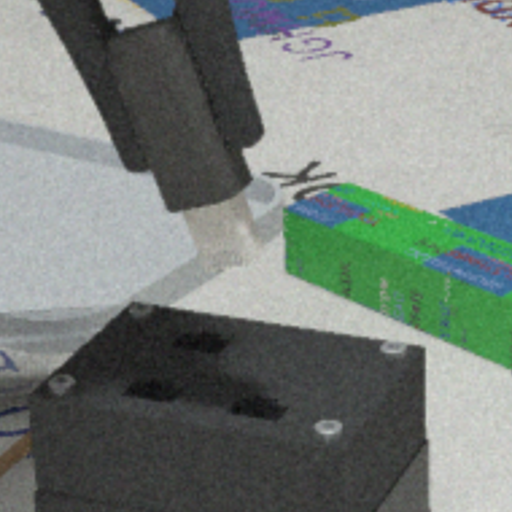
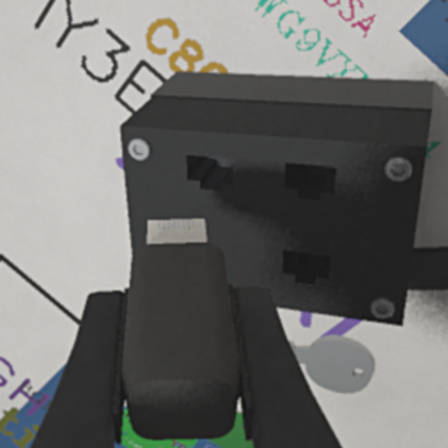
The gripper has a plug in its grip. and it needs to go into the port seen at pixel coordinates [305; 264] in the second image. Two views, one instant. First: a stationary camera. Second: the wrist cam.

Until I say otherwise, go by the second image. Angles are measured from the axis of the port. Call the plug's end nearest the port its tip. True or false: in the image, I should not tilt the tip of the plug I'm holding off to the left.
True
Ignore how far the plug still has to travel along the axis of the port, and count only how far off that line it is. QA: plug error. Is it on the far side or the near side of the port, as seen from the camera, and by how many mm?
Near side, 15 mm
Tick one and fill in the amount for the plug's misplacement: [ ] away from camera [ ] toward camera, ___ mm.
Toward camera, 15 mm
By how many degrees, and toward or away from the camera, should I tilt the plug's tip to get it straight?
7.5 degrees, toward the camera.
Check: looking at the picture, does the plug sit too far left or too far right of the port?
Too far left
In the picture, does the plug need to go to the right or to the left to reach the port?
It needs to go to the right.
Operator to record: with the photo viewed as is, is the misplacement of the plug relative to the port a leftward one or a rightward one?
Leftward
